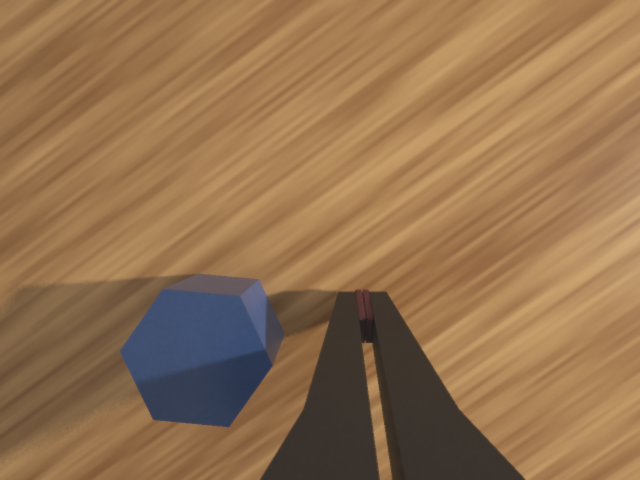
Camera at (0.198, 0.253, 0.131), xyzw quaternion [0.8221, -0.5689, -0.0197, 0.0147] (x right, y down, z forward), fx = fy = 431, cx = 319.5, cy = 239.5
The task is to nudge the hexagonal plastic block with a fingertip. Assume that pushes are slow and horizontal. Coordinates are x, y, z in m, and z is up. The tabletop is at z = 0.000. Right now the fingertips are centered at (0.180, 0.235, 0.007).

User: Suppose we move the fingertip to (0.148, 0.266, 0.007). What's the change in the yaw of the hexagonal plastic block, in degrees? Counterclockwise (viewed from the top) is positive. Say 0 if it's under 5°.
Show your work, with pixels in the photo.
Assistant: The push goes from (361, 301) to (223, 364).
In the photo, it goes mostly left.
The center of mass is at (212, 341). Projected to the push's height, it's at (219, 333).
The push's line passes below the center of mass.
Pushing left, below the center of mass, turns it clockwise.
Answer: -57

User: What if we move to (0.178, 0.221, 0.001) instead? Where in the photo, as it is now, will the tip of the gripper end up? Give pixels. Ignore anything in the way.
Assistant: (400, 317)

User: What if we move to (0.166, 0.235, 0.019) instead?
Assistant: (346, 360)
